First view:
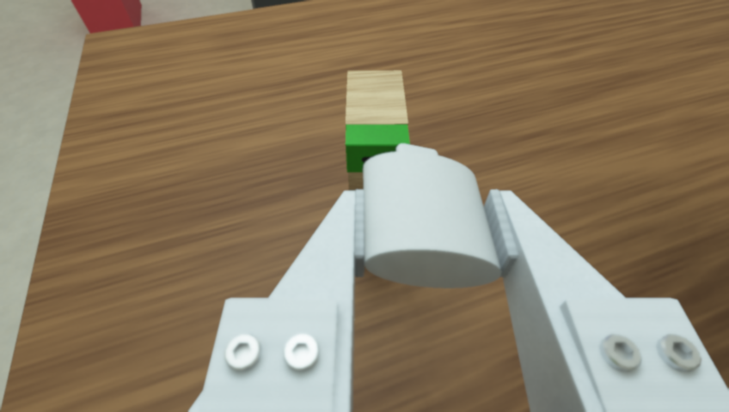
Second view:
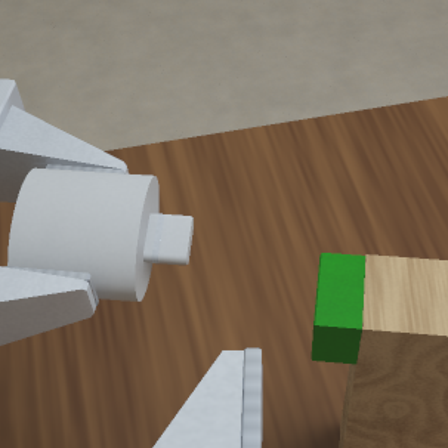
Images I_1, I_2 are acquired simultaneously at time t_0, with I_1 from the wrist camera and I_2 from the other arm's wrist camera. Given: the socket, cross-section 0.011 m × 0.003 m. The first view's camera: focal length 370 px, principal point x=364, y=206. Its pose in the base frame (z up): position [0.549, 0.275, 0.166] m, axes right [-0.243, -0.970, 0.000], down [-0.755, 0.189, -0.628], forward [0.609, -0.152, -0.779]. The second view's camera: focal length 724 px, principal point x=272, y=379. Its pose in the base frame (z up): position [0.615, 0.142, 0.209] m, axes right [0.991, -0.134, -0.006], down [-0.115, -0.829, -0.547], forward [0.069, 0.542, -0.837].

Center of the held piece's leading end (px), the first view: x=416, y=150
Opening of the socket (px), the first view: x=377, y=159
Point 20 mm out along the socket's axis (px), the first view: x=378, y=203
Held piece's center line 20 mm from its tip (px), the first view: x=426, y=214
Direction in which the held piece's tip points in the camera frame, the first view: [-0.01, -0.78, 0.63]
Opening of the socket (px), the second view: x=315, y=306
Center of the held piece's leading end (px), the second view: x=190, y=240
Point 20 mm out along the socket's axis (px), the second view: x=231, y=299
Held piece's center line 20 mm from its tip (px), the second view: x=92, y=234
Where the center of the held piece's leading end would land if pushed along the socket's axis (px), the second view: x=318, y=250
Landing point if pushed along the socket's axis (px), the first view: x=408, y=90
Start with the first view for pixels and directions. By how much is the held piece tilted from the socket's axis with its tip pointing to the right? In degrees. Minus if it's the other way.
0
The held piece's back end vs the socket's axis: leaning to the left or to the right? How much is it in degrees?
0°
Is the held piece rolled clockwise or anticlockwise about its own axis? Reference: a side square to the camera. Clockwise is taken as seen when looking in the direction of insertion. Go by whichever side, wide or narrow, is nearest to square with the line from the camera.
Clockwise
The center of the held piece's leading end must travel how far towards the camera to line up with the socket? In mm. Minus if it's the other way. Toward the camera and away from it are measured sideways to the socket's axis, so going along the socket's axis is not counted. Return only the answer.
-27
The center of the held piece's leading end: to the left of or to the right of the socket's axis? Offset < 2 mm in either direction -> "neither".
Right
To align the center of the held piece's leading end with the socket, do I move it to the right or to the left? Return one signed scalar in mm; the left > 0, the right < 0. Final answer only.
12
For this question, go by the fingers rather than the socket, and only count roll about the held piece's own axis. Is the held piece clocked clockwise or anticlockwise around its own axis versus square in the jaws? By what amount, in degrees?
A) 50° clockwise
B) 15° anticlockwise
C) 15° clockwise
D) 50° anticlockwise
C
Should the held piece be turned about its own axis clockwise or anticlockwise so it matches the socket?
Anticlockwise
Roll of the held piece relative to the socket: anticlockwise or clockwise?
Clockwise
